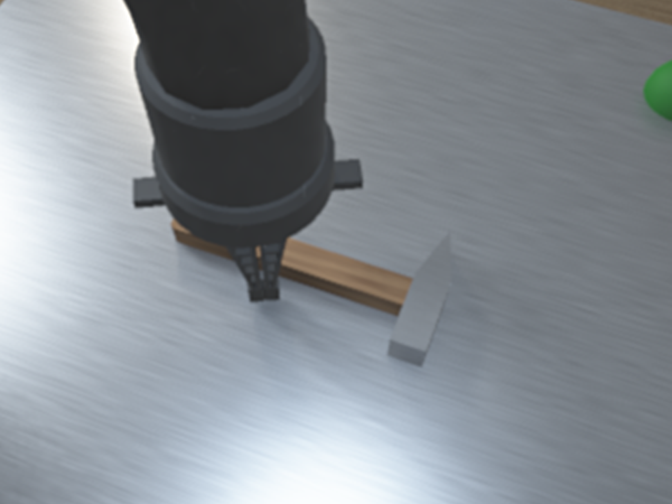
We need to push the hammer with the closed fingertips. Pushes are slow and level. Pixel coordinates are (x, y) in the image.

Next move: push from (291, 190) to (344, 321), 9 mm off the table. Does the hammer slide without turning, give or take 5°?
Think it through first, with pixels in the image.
In the image, it goes mostly down.
The center of mass is at (408, 300).
The push's line passes left of the center of mass.
Pushing down, left of the center of mass, turns it counterclockwise.
Answer: No
